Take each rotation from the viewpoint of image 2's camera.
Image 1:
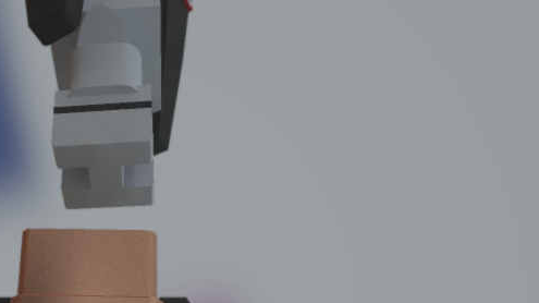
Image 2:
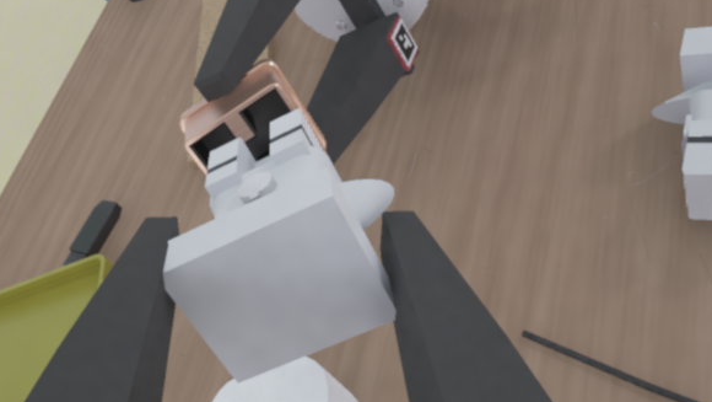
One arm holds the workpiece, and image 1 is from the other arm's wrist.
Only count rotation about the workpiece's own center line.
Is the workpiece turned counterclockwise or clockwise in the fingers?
Counterclockwise
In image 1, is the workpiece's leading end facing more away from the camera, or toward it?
Toward
